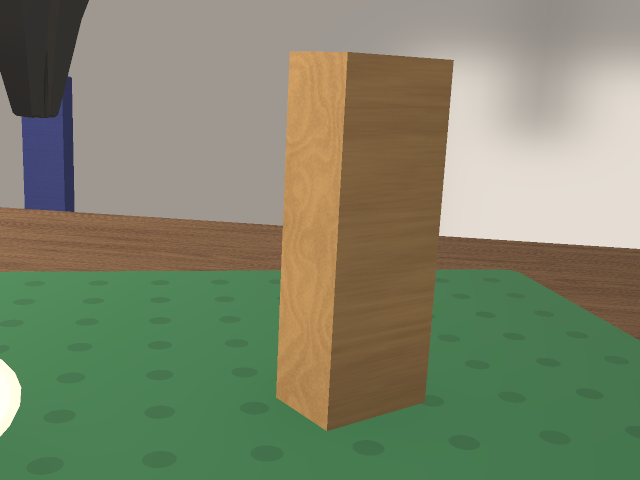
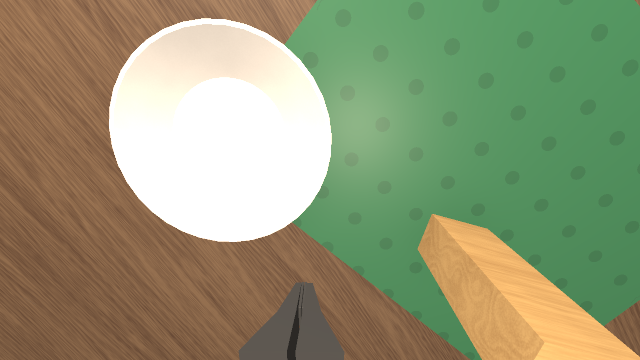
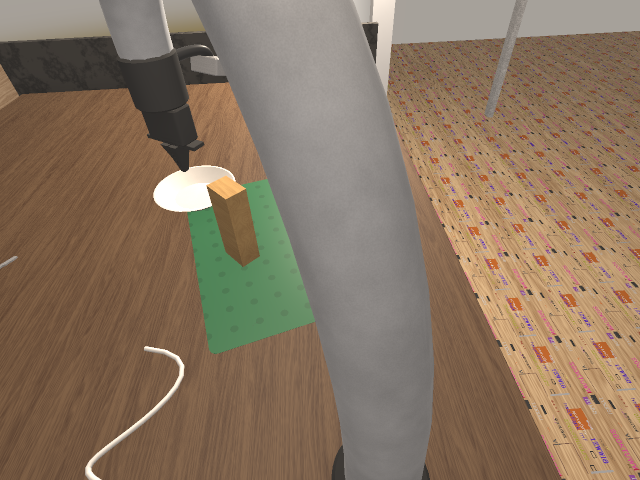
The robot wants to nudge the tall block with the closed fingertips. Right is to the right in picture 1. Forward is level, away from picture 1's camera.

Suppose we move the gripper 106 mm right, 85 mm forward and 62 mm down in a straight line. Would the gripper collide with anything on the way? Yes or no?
Yes
